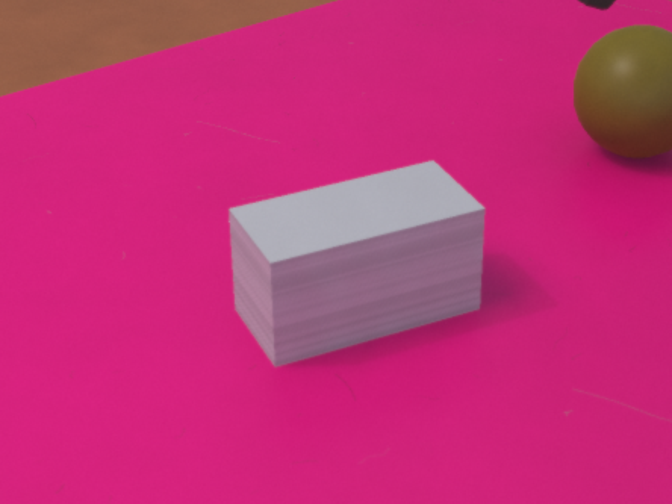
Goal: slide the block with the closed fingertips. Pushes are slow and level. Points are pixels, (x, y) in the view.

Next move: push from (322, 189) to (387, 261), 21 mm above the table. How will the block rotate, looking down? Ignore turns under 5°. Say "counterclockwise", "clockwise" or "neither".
clockwise
